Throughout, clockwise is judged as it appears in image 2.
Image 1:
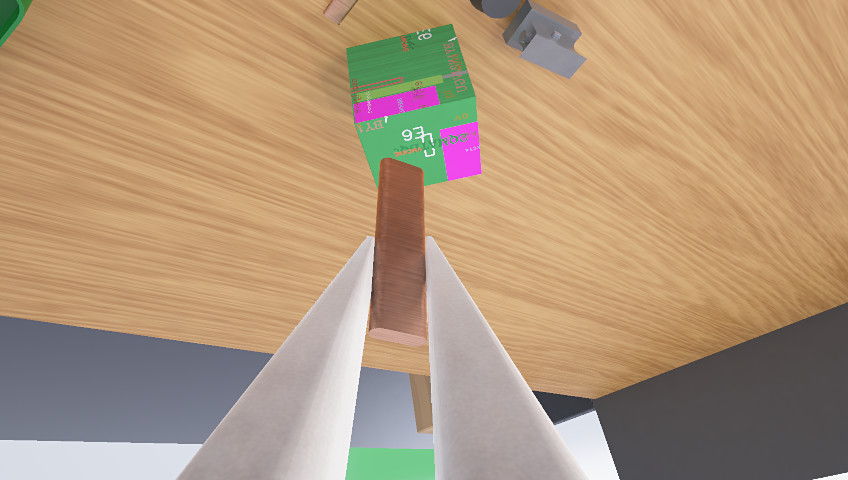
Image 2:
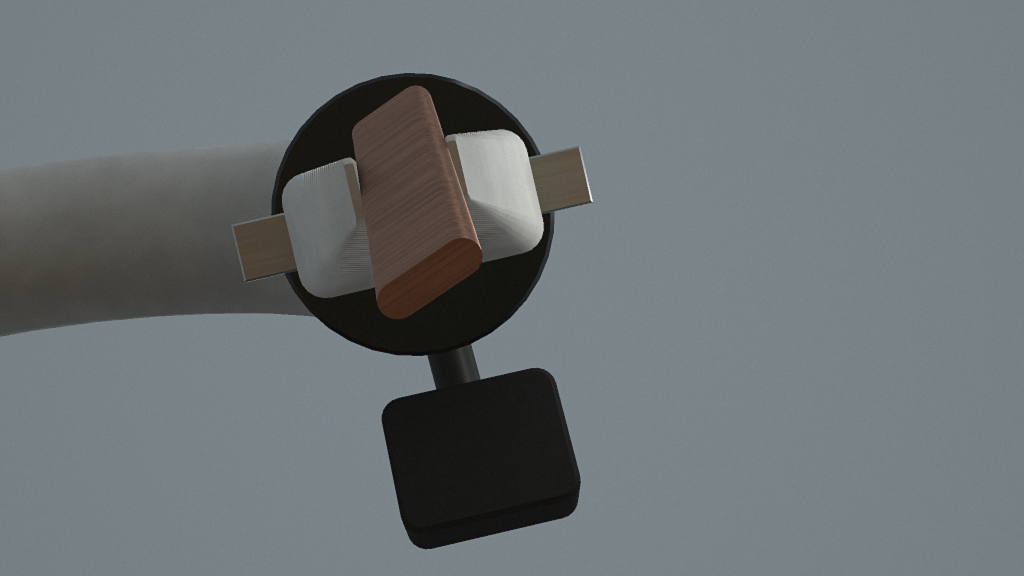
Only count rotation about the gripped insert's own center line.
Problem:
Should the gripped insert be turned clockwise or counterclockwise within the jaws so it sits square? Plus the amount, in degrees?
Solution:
23° clockwise
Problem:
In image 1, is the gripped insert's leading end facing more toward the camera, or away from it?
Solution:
away
